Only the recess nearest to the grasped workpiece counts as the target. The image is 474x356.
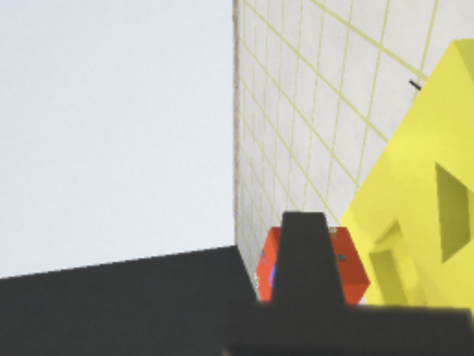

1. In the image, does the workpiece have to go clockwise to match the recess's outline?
Yes.
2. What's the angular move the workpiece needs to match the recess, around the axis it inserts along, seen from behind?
16 degrees clockwise
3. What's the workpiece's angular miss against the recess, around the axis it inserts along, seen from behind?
16 degrees counterclockwise
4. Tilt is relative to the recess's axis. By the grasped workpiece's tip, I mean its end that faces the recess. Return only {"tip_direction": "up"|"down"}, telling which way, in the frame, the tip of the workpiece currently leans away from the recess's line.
{"tip_direction": "down"}
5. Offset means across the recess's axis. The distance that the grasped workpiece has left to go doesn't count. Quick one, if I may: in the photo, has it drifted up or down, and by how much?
Up, 1.9 mm
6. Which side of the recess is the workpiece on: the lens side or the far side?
the far side
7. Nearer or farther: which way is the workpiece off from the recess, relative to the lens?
Farther
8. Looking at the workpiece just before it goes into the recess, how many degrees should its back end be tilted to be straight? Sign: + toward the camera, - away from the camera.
-5°
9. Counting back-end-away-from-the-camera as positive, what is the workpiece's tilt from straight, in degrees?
-5 degrees
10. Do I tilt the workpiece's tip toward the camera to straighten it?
Yes.
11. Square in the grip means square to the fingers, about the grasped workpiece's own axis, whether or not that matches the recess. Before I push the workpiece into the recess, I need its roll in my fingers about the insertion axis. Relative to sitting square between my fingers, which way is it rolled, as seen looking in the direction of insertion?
Clockwise
